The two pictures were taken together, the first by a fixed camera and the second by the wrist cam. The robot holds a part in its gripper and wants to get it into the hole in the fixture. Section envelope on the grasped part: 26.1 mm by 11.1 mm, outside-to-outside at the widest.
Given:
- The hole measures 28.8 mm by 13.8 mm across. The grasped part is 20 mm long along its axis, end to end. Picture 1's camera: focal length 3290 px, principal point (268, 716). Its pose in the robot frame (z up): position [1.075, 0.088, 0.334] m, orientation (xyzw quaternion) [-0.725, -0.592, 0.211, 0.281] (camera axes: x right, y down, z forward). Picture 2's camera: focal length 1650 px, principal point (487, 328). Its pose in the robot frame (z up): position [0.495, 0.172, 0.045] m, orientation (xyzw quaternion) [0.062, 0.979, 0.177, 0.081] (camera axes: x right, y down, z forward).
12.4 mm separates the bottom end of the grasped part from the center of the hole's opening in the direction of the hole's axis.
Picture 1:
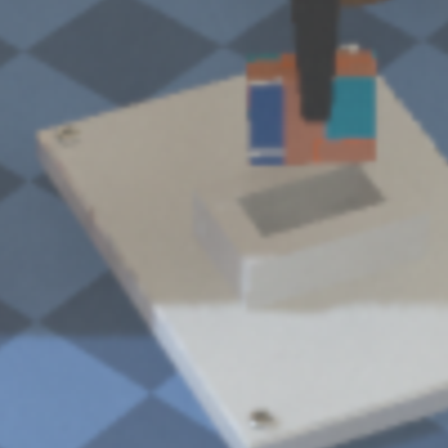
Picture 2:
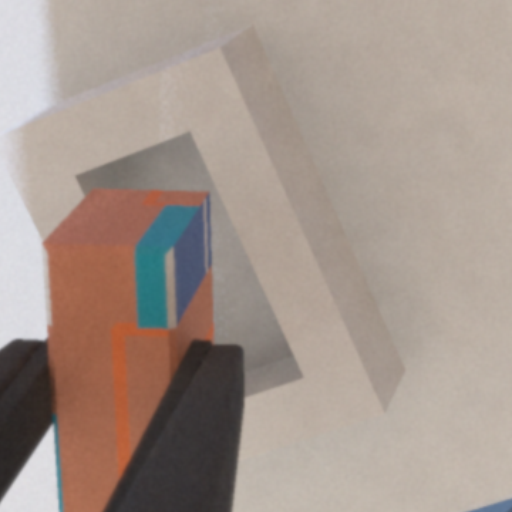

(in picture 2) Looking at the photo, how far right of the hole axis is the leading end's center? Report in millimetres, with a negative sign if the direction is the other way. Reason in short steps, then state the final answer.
Leading end at (157, 317), hole at (191, 278)
Gap along the axis ≈ 12.4 mm
Pushed straight in, it lands at (195, 276)
Its miss has a component of 4.9 px right
Scale that way ≈ 9.19 px/mm
Offset = 4.9 / 9.19 = 0.5 mm
Answer: 0.5

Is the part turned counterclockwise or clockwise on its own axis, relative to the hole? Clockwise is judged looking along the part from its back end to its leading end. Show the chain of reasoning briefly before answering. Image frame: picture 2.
Across its leading end, its midline runs from (107, 316) to (208, 318)
Matched to the hole, that would run from (112, 335) to (203, 299)
So it's rolled about 23° clockwise
Answer: clockwise

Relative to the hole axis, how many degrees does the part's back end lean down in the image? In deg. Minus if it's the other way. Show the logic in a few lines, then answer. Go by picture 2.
Leading end at (157, 317)
20 mm back along its center line: (113, 390)
If it were straight, that would be at (84, 398)
The difference has a component of 8.1 px up in the image
At about 10.59 px/mm, that's 8.1 / 10.59 = 0.8 mm
Its back end leans asin(0.8 / 20) = 2° that way, so its leading end points down in the image
Answer: -2
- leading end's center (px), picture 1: (312, 151)
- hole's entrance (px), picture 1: (311, 199)
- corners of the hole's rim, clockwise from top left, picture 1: (235, 198), (357, 162), (387, 201), (263, 237)
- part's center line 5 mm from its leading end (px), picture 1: (311, 130)
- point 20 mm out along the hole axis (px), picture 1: (314, 124)
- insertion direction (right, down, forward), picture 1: [-0.03, 0.66, 0.75]
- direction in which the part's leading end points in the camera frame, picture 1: [0.02, 0.75, 0.66]
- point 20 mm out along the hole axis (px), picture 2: (126, 347)
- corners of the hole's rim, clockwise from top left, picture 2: (74, 175), (190, 131), (304, 377), (191, 415)
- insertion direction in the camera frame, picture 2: [0.14, -0.36, 0.92]
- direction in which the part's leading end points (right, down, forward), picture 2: [0.00, -0.32, 0.95]
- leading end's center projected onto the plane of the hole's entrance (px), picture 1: (309, 198)

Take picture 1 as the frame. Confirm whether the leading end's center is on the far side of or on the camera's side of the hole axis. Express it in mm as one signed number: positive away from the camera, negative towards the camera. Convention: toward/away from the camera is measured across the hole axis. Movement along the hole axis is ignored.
0.5
